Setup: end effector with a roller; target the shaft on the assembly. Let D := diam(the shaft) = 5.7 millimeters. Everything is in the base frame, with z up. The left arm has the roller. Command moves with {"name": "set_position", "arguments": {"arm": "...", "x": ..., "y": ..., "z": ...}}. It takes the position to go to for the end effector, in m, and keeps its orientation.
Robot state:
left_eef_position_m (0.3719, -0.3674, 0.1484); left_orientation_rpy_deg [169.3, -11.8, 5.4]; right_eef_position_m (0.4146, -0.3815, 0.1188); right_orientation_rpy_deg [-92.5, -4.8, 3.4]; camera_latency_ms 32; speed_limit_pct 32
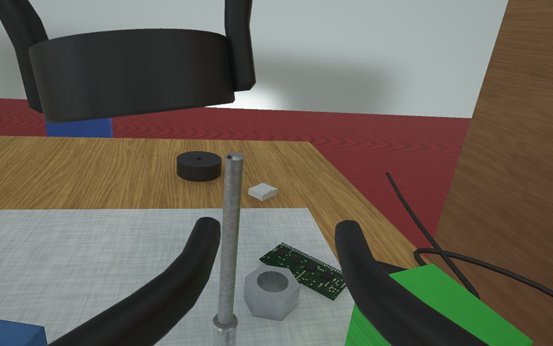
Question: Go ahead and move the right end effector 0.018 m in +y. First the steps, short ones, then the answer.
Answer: Now at (0.4146, -0.3815, 0.1188)
Move by (0.0000, 0.0180, 0.0000)
x: 0.4146 + 0.0000 = 0.4146
y: -0.3815 + 0.0180 = -0.3635
z: 0.1188 + 0.0000 = 0.1188
=> {"name": "set_position", "arguments": {"arm": "right", "x": 0.4146, "y": -0.3635, "z": 0.1188}}
